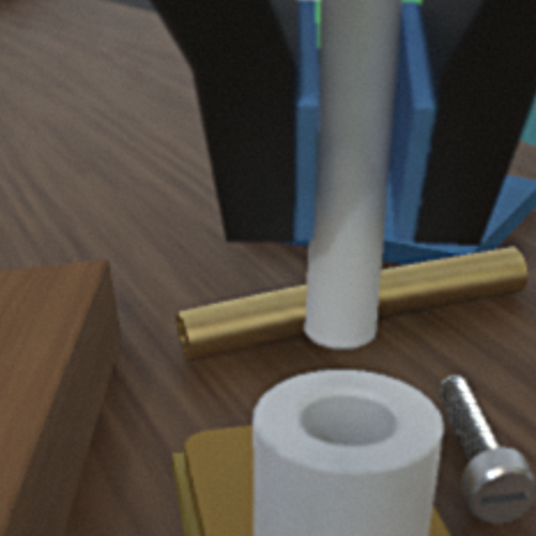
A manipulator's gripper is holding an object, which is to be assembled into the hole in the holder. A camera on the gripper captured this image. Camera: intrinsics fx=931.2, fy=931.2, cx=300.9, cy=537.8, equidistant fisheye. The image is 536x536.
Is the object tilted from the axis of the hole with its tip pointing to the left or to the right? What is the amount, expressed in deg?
left, 1°
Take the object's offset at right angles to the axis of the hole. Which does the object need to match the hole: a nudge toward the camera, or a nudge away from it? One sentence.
It needs a nudge toward the camera.
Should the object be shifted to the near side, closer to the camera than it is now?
Yes
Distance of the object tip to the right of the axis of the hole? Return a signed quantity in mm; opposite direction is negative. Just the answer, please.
-1.7
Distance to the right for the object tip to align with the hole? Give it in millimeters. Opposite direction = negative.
1.7
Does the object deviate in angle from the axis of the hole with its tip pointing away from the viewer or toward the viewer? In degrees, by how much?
0°
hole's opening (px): (348,415)
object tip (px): (339,334)
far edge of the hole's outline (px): (349,390)
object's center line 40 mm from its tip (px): (358,42)
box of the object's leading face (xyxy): [309, 321, 370, 348]
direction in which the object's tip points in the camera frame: [-0.04, 0.77, 0.64]
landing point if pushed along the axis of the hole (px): (338,364)
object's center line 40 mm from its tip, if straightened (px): (353,42)
